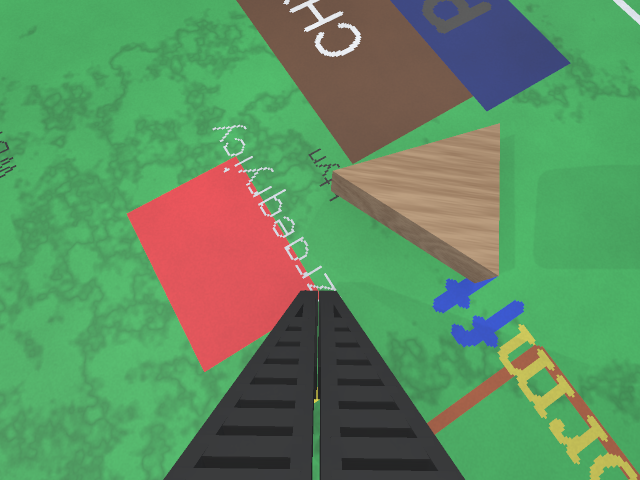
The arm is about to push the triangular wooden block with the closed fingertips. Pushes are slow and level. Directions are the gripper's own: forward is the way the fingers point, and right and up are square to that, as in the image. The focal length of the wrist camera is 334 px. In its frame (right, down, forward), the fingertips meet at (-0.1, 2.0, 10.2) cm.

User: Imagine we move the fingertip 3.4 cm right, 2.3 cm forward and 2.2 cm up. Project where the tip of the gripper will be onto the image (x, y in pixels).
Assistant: (422, 210)

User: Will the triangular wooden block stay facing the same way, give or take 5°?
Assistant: Yes

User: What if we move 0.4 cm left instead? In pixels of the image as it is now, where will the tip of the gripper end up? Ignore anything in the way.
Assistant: (306, 306)
